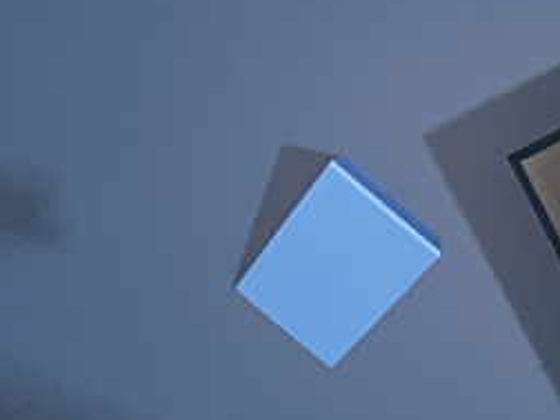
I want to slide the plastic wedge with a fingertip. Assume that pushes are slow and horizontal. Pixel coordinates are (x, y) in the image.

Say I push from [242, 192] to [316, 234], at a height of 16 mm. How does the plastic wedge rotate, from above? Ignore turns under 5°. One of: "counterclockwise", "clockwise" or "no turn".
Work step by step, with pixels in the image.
In the image, it goes mostly right.
The center of mass is at [349, 250].
The push's line passes through the center of mass.
Pushing right, through the center of mass, slides it with almost no turn.
Answer: no turn
